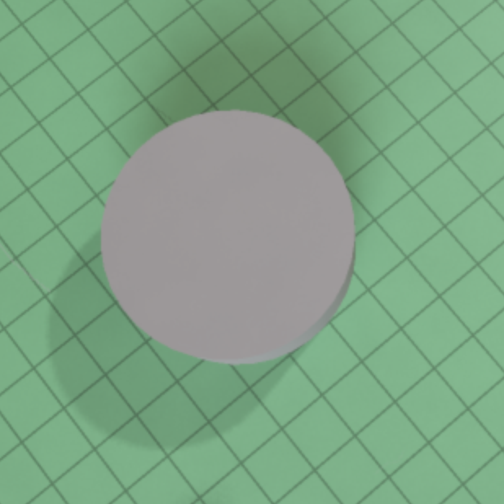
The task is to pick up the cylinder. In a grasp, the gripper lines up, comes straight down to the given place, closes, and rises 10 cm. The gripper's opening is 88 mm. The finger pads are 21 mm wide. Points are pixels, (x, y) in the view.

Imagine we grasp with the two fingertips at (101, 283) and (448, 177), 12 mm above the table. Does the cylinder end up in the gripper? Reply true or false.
true
